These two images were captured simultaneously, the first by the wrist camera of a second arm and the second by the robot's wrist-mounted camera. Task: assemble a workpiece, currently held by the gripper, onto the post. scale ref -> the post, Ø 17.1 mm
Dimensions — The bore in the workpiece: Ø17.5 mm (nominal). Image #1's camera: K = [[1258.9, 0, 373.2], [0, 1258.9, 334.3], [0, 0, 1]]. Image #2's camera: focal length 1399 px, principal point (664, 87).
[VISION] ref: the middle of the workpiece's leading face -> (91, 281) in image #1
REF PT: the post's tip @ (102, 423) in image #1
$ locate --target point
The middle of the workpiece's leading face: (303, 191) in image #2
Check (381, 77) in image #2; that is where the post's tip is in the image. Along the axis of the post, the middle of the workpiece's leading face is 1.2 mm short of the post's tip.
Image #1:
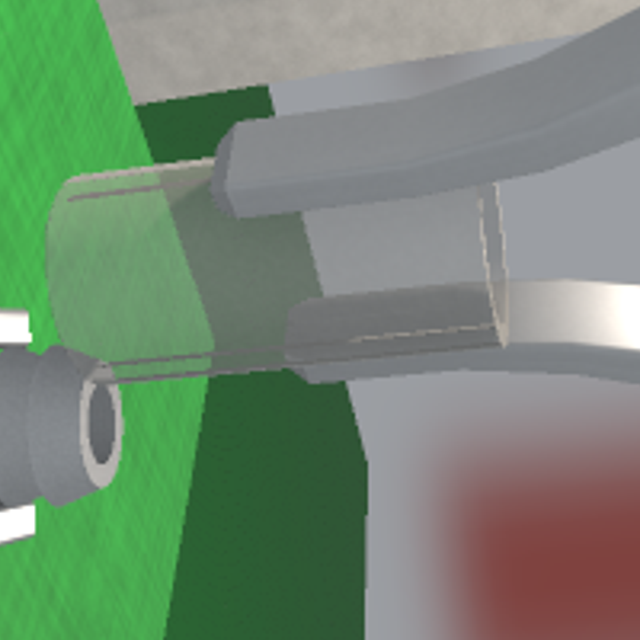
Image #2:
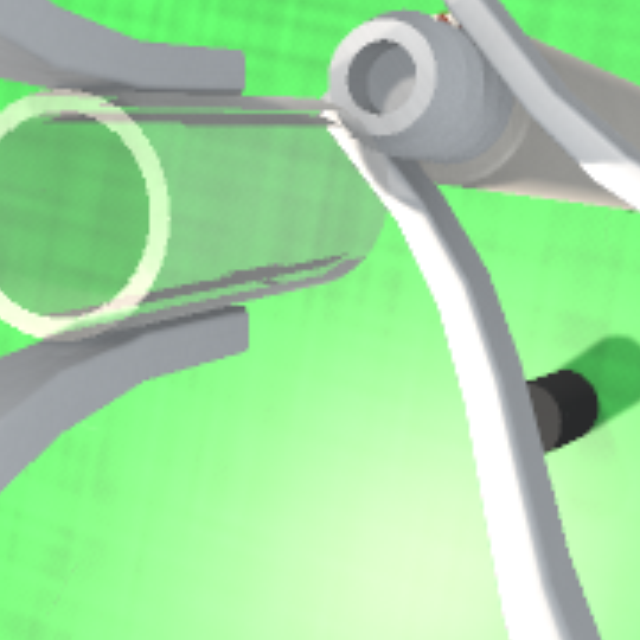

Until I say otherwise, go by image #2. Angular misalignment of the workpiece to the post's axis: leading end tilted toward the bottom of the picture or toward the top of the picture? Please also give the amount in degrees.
Up, 5 deg
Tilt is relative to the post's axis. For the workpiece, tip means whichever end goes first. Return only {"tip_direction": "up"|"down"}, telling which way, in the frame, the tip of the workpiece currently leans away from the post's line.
{"tip_direction": "up"}
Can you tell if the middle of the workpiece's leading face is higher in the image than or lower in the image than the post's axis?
Lower
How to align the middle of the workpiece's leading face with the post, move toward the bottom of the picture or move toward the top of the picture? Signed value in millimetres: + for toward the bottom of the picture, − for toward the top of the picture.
-14
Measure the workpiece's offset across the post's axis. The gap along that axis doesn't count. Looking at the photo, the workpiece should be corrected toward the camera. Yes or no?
Yes
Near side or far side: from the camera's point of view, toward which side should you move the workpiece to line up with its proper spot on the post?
Near side
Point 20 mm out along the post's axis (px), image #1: (289, 418)
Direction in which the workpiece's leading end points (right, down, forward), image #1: [-0.98, 0.10, 0.20]
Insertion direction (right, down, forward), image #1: [-0.99, 0.03, 0.12]
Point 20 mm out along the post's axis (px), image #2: (291, 51)
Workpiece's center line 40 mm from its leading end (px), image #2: (66, 214)
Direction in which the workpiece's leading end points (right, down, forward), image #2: [0.26, 0.02, 0.97]
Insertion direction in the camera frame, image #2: [0.25, 0.12, 0.96]
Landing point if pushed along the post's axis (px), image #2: (308, 192)
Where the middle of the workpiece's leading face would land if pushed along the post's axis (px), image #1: (80, 281)
